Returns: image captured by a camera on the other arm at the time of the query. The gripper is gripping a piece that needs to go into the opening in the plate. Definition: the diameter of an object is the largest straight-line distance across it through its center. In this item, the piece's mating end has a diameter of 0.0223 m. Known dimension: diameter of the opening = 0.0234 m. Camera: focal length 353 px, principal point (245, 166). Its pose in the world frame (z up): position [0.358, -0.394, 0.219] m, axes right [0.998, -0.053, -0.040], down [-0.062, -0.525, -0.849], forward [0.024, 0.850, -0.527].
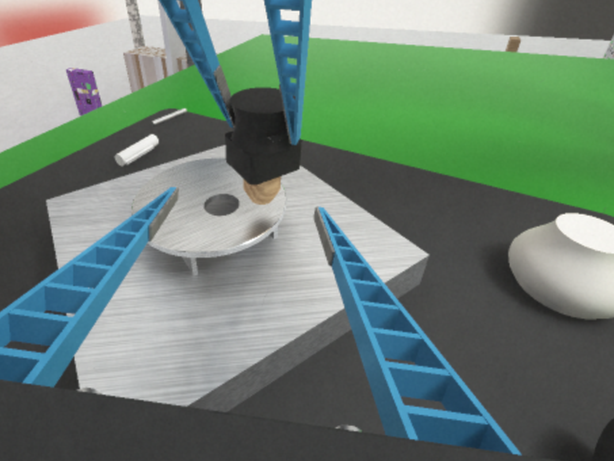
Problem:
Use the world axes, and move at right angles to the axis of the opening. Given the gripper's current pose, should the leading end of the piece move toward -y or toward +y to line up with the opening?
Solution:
+y
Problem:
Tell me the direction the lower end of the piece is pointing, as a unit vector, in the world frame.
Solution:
[-0.03, 0.02, -1.00]
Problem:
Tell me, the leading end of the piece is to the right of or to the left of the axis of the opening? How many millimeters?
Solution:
Right, 25 mm
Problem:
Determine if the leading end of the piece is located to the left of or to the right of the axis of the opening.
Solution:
Right
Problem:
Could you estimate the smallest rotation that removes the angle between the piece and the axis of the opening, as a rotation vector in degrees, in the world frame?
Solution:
[-1, -2, 0]
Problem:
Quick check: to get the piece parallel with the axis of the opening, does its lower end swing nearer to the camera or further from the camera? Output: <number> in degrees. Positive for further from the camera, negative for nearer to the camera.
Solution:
-1
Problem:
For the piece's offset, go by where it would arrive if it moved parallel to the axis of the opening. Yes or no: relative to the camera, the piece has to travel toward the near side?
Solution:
No
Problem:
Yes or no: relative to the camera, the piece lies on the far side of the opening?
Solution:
No
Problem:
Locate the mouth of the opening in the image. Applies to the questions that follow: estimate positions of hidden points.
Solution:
(221, 204)
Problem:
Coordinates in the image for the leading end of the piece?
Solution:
(261, 197)
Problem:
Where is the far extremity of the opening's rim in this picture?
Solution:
(221, 193)
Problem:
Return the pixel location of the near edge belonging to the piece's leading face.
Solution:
(262, 204)
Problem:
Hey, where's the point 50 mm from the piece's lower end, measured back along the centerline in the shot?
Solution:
(263, 123)
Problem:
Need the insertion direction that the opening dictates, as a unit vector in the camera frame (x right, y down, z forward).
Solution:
[0.04, 0.85, 0.53]
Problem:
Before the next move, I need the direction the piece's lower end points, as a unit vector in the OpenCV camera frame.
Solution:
[0.01, 0.84, 0.54]
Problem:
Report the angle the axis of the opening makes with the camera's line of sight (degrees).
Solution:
52°
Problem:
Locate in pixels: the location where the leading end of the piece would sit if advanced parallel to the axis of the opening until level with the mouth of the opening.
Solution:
(261, 211)
